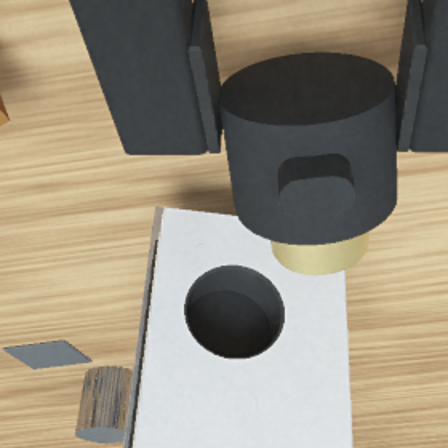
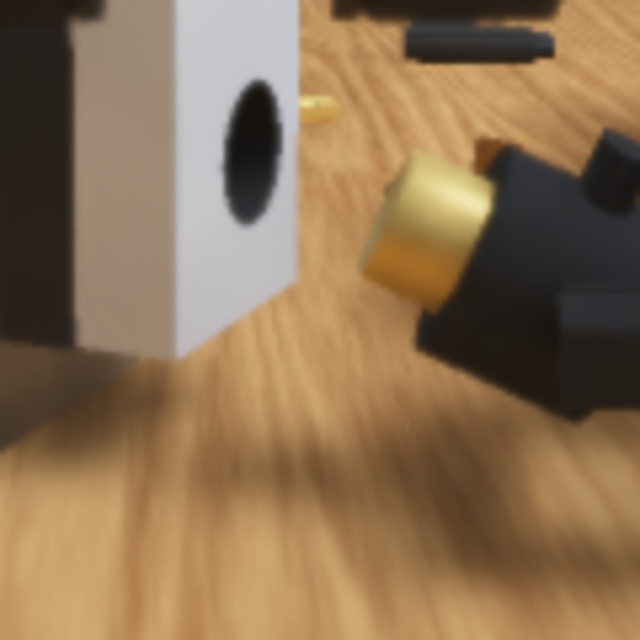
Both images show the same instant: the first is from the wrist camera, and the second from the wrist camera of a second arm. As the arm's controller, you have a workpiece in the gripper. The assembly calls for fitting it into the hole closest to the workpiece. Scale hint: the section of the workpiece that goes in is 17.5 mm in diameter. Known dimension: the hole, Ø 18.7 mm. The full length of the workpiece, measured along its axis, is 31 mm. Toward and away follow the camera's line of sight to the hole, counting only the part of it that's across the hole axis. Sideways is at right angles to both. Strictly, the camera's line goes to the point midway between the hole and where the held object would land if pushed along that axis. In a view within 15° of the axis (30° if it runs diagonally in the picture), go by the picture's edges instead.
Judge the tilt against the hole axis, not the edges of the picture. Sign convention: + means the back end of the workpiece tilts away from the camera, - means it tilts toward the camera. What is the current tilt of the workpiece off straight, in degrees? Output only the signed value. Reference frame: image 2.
+24
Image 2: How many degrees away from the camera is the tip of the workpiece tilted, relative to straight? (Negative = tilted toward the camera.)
-24°
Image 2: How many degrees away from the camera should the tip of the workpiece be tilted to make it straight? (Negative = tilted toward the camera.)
24°
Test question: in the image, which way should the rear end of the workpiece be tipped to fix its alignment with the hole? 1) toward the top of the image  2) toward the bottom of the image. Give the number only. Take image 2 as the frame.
1
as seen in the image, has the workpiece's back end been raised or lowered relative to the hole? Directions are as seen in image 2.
it's been lowered.
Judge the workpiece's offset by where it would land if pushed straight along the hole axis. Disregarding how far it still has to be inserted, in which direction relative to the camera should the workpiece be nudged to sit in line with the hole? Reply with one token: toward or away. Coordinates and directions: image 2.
away
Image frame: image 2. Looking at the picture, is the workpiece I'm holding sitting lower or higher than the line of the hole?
lower
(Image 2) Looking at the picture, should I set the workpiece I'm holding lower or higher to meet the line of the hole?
higher
